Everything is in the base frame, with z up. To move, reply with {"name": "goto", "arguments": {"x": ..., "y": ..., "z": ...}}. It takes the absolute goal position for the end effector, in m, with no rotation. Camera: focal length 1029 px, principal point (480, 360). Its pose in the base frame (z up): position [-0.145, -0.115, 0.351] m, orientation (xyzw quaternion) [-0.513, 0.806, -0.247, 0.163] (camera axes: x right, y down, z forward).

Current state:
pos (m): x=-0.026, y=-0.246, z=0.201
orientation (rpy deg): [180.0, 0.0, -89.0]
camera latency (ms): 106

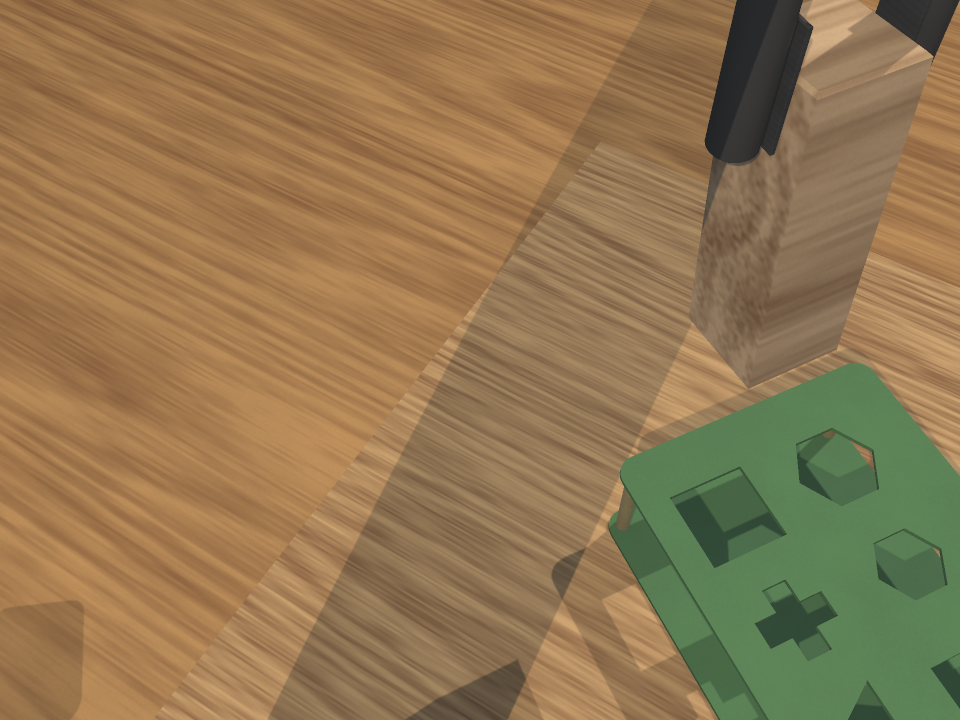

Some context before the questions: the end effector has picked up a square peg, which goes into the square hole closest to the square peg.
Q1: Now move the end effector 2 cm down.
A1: {"name": "goto", "arguments": {"x": -0.026, "y": -0.246, "z": 0.181}}
